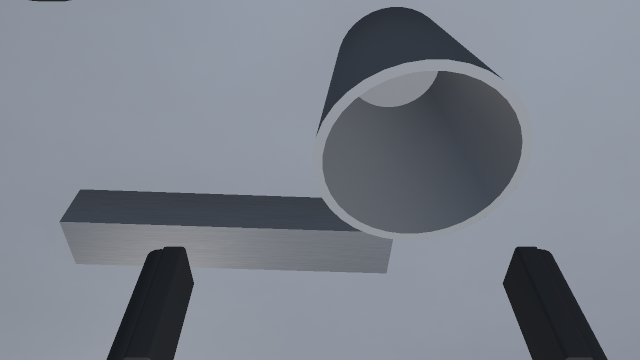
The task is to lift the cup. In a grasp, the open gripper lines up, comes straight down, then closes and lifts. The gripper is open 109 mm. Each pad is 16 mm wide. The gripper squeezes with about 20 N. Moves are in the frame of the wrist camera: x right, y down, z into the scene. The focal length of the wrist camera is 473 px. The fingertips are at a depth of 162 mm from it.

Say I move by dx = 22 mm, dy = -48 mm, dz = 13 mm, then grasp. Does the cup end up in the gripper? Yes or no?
Yes
